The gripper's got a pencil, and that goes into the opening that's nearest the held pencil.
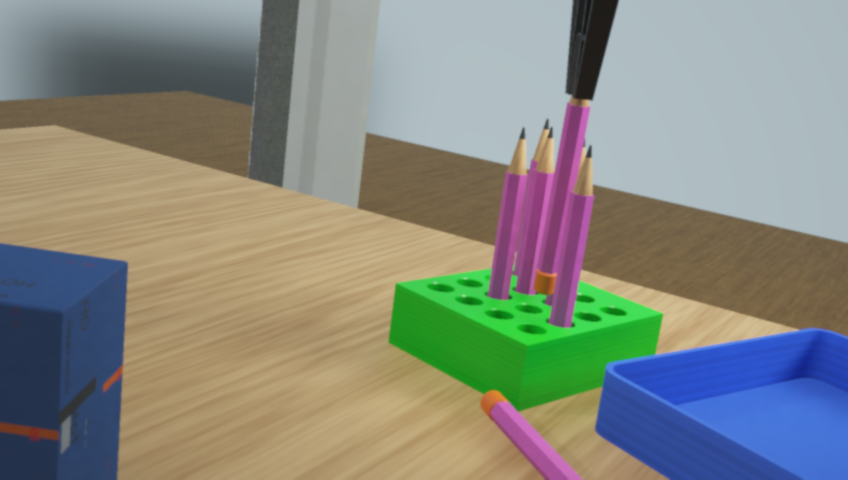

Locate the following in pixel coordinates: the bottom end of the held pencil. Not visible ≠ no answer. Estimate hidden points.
x=543, y=291
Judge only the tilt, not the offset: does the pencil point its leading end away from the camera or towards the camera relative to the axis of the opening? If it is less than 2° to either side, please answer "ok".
away
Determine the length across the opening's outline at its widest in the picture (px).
29 px
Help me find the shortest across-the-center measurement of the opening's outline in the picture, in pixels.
9 px
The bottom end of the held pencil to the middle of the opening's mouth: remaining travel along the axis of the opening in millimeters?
8 mm
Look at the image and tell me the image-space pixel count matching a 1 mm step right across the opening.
2.3
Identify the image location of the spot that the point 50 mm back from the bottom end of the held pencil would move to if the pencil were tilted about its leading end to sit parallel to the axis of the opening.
x=562, y=179
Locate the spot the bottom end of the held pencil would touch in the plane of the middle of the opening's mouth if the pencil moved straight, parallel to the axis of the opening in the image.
x=540, y=309
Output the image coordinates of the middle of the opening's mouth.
x=528, y=308
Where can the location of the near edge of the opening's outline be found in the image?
x=527, y=312
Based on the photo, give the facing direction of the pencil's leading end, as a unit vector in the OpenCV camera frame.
[-0.13, 0.92, 0.36]
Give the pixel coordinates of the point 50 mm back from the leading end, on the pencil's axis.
x=564, y=183
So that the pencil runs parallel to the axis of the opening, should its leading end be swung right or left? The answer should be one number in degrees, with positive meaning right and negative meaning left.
1
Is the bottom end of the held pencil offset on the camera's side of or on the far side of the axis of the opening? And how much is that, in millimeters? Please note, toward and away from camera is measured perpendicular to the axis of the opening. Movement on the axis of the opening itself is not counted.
far side, 1 mm
